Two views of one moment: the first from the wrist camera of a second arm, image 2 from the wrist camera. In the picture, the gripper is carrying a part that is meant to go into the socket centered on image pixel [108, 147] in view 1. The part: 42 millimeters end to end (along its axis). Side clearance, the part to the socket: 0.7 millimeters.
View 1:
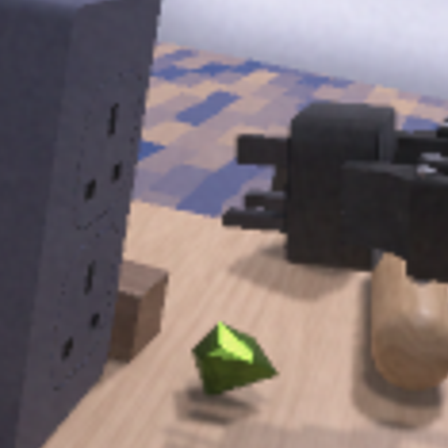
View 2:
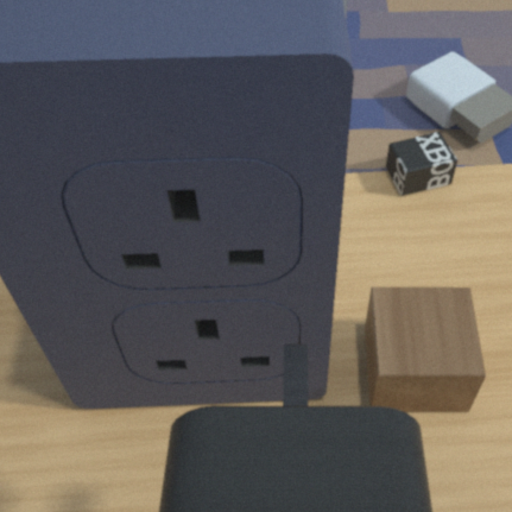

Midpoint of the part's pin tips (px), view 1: (236, 174)
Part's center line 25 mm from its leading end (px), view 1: (324, 182)
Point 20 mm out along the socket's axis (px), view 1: (179, 163)
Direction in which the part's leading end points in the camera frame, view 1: [-0.95, -0.07, 0.29]
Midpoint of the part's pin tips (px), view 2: (295, 381)
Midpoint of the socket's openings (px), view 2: (188, 231)
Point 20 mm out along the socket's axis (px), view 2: (184, 315)
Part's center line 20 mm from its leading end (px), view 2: (295, 484)
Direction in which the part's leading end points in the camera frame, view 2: [0.00, -0.72, 0.70]
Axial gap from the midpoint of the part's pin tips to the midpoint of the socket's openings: 32 mm
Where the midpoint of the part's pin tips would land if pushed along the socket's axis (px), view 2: (288, 242)
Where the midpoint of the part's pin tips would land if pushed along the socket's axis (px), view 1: (129, 150)

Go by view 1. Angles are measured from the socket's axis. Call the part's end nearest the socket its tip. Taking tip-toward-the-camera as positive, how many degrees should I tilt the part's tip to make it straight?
5 degrees

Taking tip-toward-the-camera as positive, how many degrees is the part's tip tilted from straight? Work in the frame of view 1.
-5 degrees

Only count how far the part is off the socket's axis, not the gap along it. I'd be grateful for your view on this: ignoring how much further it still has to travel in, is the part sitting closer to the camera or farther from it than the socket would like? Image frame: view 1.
farther

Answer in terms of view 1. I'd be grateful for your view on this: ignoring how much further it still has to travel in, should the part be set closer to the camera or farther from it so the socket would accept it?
closer

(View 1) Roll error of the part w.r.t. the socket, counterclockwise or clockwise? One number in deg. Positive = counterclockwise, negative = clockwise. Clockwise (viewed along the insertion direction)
0

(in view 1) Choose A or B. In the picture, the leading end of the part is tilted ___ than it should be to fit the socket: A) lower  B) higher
A

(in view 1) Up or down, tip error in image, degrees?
Down 7°

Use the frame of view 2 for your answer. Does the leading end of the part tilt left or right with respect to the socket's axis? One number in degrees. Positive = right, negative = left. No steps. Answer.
3

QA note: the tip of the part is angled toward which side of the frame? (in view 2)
Right

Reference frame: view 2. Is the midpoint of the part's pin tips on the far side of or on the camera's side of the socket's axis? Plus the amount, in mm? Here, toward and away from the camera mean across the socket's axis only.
Far side, 4 mm

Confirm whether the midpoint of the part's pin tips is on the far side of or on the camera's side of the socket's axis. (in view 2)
Far side

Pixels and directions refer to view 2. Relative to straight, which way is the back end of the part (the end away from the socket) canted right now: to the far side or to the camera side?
Camera side
